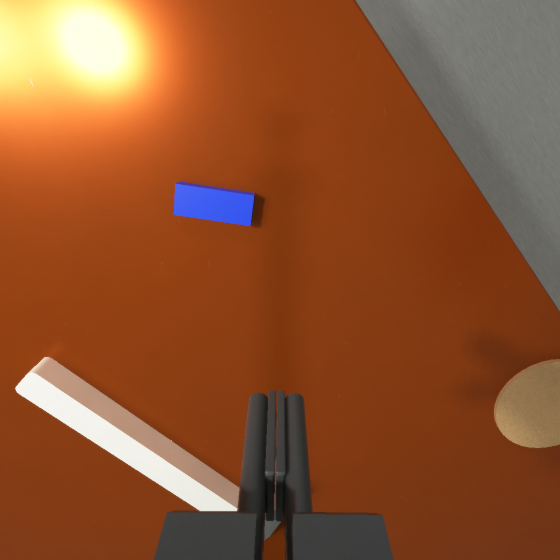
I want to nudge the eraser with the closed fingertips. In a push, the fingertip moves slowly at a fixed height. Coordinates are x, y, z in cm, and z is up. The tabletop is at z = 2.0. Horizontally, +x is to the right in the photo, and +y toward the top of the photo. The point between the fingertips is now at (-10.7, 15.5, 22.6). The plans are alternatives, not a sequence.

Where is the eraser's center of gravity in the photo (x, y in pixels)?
(214, 203)

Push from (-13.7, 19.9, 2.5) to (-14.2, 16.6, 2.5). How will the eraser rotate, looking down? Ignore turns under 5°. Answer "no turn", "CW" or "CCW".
CW

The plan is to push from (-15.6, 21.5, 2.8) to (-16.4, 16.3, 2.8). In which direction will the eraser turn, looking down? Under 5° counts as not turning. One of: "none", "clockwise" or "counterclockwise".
counterclockwise

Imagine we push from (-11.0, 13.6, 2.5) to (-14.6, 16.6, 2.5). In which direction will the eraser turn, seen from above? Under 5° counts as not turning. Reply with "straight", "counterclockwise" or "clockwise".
counterclockwise
